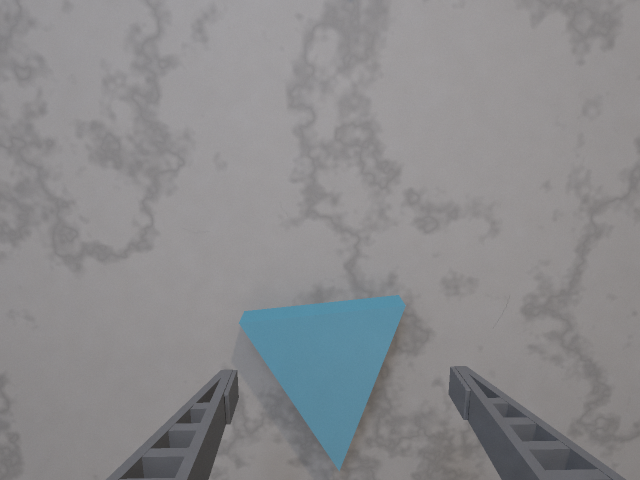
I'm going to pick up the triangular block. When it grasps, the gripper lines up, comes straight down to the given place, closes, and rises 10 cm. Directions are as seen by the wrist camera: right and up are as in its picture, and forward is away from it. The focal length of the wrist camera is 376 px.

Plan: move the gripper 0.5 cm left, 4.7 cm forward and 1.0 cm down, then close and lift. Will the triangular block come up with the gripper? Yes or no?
Yes
